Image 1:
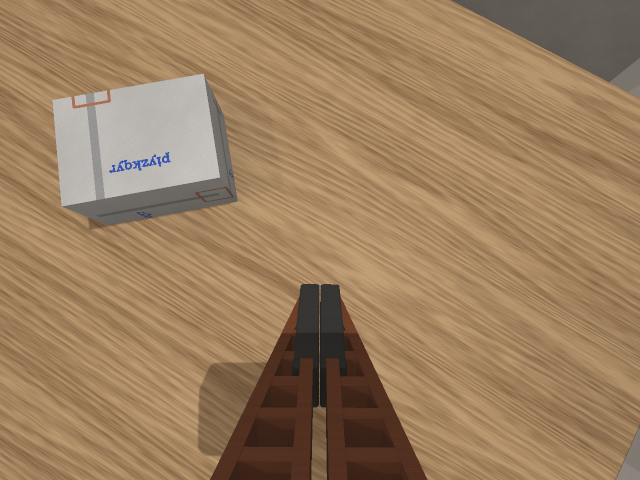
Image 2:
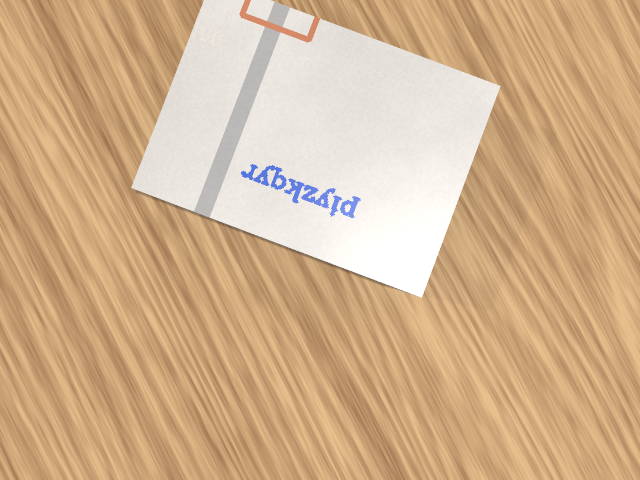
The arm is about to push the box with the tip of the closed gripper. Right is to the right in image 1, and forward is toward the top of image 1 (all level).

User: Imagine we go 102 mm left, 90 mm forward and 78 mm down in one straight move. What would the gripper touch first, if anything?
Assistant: The box
